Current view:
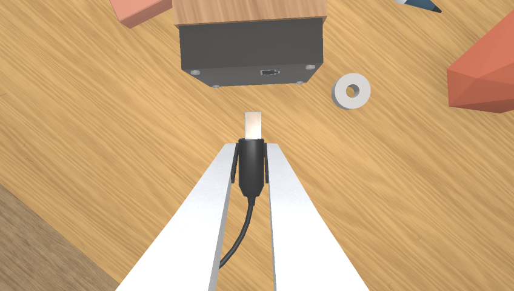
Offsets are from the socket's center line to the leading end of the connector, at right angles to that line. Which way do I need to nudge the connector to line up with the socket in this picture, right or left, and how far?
Right, 10.2 mm
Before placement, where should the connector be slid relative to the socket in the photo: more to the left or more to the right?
It should be slid more to the right.
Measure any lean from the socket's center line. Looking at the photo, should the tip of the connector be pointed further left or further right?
It should be pointed further left.
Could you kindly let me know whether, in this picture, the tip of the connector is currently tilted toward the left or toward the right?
The tip is tilted toward the right.
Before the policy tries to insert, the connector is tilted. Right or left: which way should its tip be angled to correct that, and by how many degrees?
Left, 2 degrees
